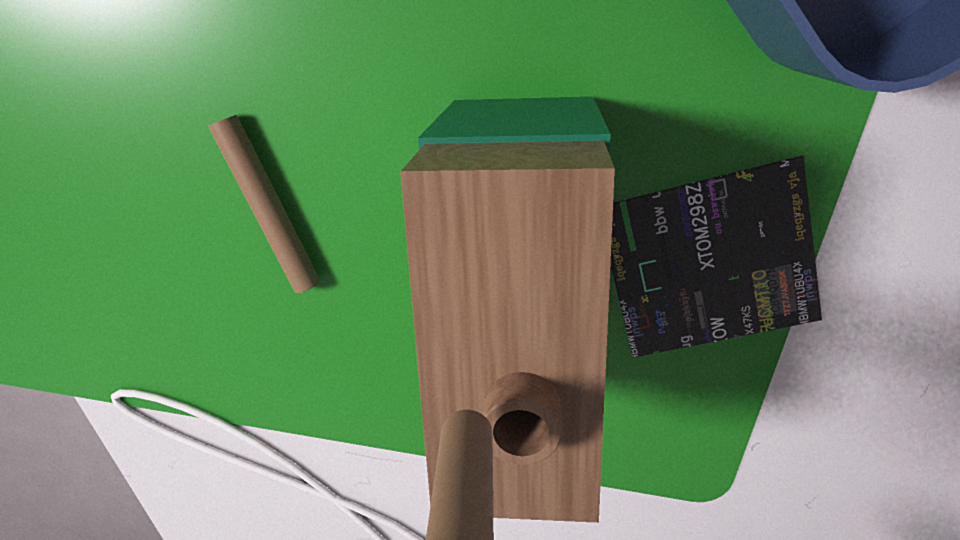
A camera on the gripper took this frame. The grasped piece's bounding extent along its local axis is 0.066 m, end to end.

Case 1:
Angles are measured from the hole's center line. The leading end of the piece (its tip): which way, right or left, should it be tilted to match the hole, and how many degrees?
Right, 4°

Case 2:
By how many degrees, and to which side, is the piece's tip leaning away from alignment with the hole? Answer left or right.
4 degrees, left

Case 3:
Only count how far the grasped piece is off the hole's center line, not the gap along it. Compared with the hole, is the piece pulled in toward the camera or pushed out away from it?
Pulled in

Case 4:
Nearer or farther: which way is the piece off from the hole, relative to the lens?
Nearer

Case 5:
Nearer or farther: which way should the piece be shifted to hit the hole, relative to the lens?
Farther

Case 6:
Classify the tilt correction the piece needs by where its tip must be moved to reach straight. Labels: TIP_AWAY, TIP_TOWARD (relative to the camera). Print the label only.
TIP_TOWARD

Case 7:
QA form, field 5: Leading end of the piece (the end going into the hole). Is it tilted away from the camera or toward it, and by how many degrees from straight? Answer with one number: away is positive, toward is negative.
9°

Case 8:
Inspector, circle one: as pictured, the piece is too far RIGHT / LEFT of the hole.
Left

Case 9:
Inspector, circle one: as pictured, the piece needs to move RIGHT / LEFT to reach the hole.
Right

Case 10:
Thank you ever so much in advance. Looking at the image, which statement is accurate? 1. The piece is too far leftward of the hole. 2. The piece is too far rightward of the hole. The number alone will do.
1
